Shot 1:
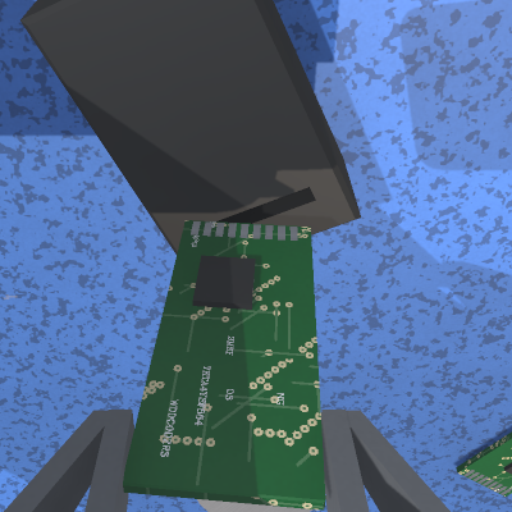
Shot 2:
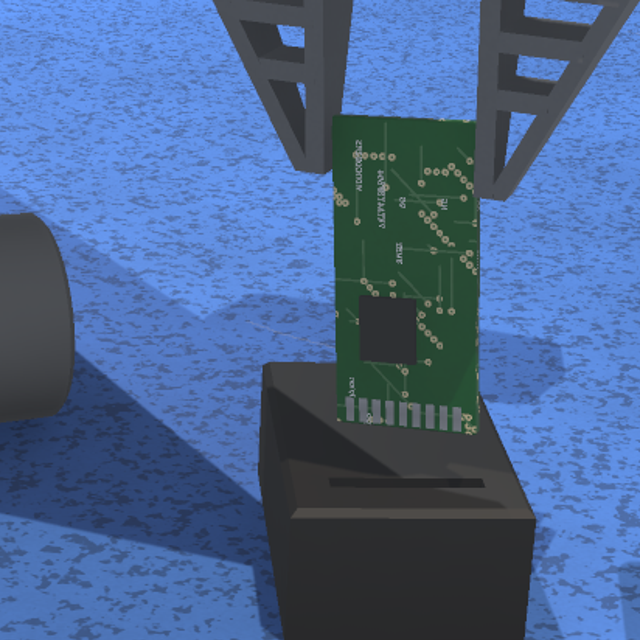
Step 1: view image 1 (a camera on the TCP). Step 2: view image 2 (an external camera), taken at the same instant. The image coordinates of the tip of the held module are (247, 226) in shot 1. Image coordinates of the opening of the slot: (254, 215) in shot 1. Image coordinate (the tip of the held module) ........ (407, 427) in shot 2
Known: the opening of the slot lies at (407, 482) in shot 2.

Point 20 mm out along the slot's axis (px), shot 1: (259, 298)
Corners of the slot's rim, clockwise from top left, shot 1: (194, 229), (309, 186), (316, 200), (202, 241)
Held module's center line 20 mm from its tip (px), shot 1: (239, 316)
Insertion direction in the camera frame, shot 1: [0.00, -0.49, 0.87]
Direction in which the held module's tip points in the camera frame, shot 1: [0.09, -0.46, 0.88]
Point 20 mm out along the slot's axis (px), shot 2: (416, 352)
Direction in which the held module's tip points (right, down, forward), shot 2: [0.01, 0.95, 0.31]
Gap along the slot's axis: 7.2 mm
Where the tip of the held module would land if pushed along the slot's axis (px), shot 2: (404, 472)
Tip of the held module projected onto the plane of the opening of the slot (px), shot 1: (246, 200)

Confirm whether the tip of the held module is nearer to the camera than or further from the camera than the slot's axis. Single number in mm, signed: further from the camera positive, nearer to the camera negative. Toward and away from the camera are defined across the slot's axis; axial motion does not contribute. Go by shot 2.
3.5

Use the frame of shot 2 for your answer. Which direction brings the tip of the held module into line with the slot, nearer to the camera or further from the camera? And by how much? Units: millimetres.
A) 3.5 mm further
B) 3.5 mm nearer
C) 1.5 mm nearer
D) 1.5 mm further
B

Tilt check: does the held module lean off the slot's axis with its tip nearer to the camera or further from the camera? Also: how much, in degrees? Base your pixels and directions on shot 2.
3° nearer

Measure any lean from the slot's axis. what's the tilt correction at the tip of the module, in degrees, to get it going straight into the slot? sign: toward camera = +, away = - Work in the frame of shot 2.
-3°

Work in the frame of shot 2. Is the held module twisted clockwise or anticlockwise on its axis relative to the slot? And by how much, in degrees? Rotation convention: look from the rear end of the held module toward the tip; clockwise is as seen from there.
25° clockwise

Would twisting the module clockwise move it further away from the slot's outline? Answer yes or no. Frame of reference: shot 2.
Yes

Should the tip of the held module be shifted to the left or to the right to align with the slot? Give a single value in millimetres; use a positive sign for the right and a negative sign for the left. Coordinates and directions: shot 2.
0.5
